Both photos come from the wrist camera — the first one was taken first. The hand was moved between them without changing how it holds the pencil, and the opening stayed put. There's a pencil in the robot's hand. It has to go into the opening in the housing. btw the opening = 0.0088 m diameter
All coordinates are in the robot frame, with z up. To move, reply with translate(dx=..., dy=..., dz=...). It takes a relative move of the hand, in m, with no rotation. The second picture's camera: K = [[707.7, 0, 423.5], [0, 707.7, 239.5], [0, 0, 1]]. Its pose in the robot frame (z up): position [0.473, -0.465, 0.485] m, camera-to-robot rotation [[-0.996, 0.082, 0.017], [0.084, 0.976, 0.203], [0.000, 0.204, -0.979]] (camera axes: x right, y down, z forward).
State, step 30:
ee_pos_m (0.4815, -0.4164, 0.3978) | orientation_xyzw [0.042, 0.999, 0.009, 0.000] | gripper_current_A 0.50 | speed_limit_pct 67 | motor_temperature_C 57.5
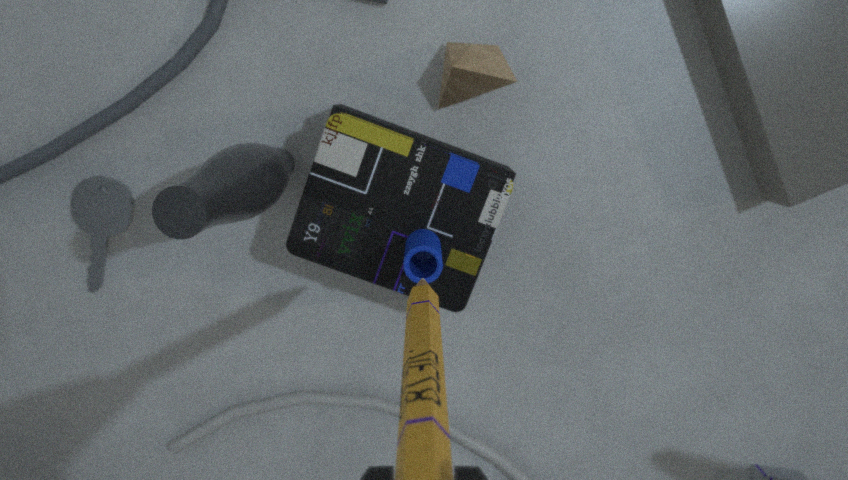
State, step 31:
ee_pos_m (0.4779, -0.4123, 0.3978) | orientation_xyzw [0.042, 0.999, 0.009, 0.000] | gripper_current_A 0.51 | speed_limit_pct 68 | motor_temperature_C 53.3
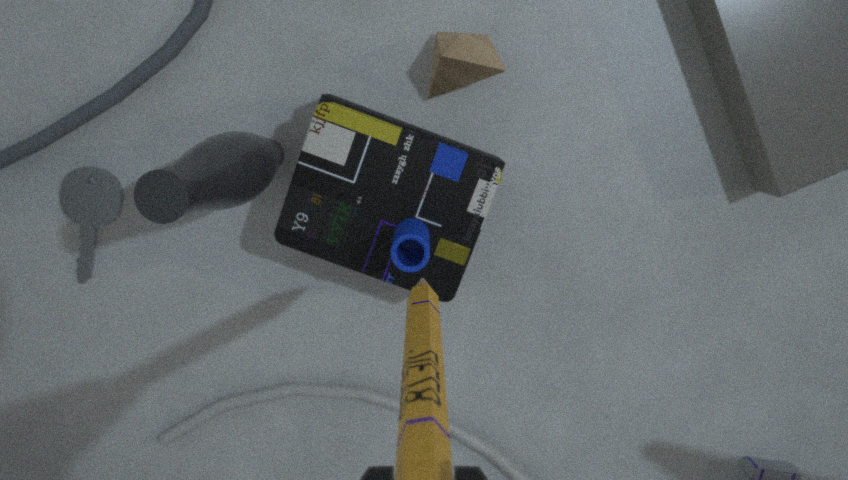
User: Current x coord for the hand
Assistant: 0.4779
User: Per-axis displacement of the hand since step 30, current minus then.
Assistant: (-0.0036, 0.0041, 0.0000)
